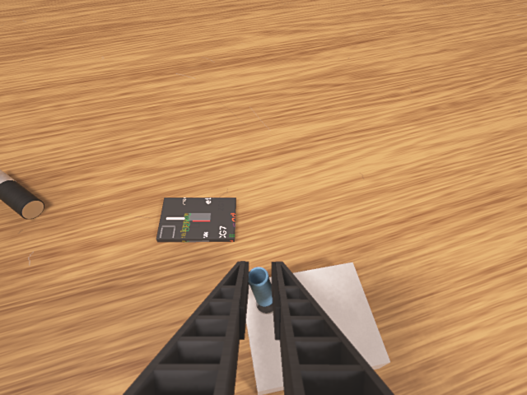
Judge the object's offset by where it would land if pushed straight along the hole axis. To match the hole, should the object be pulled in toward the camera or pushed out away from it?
Pushed out

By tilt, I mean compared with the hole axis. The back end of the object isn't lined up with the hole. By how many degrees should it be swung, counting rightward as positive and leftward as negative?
+10°

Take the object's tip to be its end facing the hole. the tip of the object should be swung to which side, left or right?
left

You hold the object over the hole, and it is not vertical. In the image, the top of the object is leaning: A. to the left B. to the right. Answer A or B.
A

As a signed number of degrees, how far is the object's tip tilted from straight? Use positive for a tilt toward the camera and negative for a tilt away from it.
+5°

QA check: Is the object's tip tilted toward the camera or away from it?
The tip is tilted 5° toward the camera.

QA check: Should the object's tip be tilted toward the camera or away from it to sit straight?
The tip should be tilted 5° away from the camera.
